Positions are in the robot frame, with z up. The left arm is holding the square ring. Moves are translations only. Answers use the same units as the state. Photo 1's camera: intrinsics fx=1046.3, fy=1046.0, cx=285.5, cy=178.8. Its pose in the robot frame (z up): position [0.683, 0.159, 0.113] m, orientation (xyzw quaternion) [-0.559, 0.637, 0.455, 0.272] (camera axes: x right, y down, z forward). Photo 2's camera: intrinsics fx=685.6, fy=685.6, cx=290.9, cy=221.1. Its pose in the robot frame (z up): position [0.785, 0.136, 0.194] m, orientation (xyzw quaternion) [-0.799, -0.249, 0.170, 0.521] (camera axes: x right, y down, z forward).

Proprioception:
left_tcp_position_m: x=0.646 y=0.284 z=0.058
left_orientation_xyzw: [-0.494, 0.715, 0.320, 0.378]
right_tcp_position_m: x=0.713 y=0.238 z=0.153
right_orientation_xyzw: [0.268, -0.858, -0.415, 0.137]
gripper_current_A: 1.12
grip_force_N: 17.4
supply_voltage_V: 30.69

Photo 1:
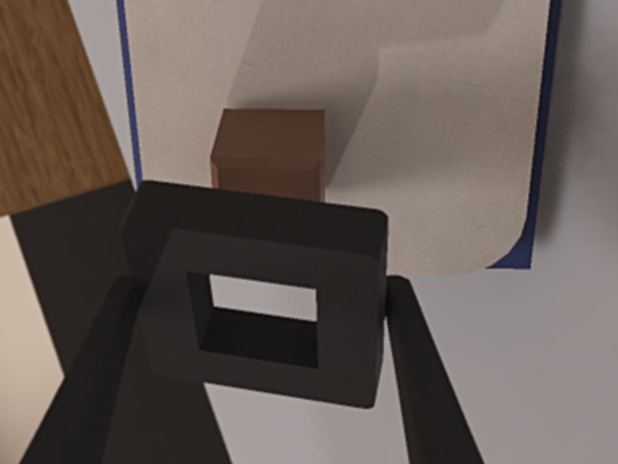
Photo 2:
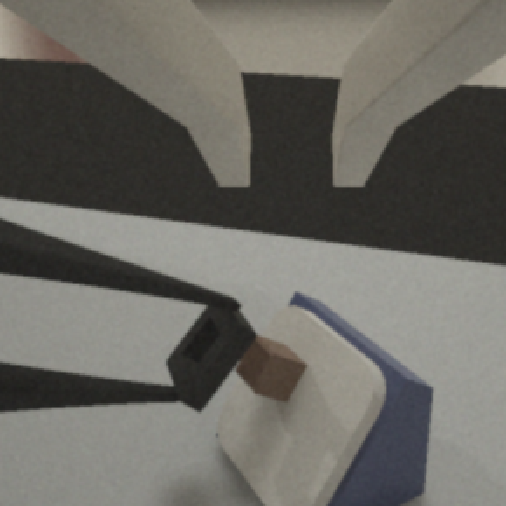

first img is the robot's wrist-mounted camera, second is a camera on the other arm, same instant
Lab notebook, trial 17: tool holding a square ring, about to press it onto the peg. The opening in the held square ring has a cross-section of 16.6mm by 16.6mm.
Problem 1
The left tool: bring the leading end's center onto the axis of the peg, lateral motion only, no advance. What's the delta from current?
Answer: x=0.002 y=0.000 z=0.001
